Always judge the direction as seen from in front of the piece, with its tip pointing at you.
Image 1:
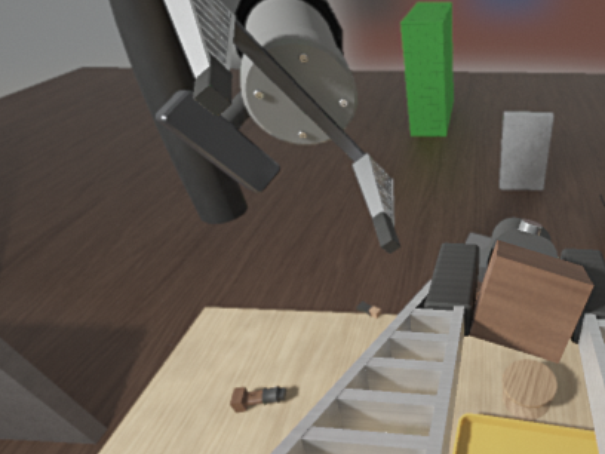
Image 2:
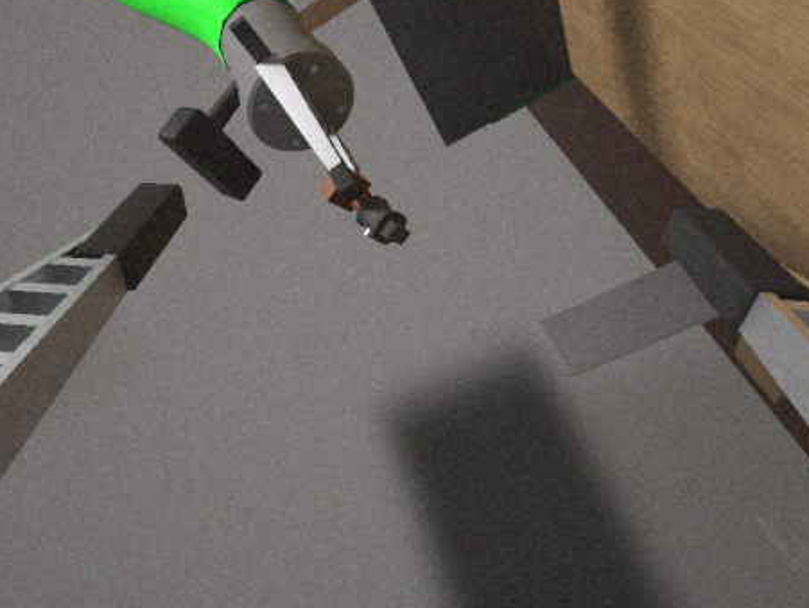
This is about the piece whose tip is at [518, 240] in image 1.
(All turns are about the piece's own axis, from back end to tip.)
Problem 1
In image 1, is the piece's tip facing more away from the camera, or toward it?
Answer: away
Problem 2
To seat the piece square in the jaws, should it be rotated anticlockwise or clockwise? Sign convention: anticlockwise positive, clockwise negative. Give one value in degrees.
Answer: -15
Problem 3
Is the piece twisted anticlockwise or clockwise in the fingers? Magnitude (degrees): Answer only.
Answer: anticlockwise, 15°
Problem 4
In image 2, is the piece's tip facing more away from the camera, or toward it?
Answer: toward
